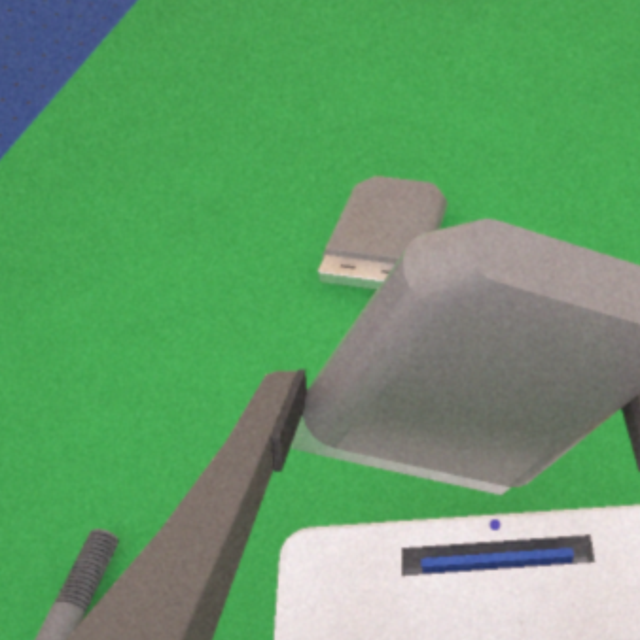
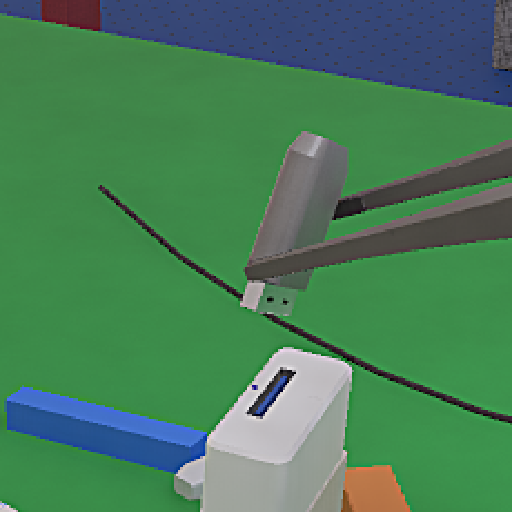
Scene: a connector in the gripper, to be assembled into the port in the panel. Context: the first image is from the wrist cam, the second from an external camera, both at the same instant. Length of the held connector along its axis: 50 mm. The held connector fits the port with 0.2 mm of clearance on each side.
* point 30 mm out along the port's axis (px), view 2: [281, 299]
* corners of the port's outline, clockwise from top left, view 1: [401, 547], [590, 534], [595, 562], [401, 576]
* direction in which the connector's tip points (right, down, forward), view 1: [-0.43, 0.56, 0.71]
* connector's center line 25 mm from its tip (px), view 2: [295, 226]
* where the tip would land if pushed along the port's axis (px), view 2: [255, 413]
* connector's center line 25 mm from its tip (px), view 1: [476, 379]
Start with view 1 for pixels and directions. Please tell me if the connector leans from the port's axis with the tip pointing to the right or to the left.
left
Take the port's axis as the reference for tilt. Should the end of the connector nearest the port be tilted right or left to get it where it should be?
right
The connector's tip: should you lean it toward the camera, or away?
toward
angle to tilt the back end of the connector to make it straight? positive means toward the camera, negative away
-7°
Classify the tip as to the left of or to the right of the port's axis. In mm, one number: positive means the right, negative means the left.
-14.2
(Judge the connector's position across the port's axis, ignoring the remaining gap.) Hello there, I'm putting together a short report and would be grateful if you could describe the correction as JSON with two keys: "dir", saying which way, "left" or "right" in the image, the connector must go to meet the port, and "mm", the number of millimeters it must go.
{"dir": "right", "mm": 14.2}
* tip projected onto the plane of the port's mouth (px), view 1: [411, 561]
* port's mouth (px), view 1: [497, 555]
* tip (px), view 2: [265, 311]
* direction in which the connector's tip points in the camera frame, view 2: [-0.33, 0.94, 0.07]
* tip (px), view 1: [401, 457]
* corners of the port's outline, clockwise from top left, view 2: [281, 367], [297, 371], [261, 418], [245, 414]
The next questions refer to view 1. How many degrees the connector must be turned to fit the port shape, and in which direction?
4° counterclockwise
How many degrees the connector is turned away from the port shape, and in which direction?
4° clockwise
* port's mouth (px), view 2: [271, 392]
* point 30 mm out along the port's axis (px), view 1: [500, 460]
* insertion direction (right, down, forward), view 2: [-0.06, 0.90, 0.43]
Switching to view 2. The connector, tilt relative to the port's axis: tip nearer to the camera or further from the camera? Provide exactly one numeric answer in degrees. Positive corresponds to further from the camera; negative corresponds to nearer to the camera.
-22
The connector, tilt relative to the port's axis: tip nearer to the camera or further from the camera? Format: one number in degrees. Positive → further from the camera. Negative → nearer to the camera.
-22
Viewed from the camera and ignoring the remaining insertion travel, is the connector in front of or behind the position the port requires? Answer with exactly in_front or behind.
in_front
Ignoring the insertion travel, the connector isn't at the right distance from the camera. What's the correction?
Move it farther from the camera.
